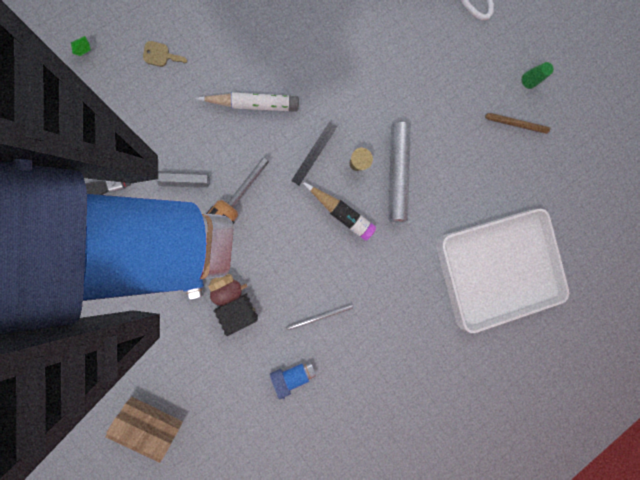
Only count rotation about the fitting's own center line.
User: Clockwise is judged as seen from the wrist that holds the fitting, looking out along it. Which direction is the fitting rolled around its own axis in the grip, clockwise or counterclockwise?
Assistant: clockwise
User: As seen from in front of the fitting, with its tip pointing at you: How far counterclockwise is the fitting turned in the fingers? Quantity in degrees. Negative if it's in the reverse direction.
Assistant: 10.4
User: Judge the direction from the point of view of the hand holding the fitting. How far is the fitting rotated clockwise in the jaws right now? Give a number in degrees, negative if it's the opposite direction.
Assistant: 10.4
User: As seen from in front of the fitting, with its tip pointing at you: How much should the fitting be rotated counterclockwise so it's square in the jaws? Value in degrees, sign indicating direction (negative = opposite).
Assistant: -10.4
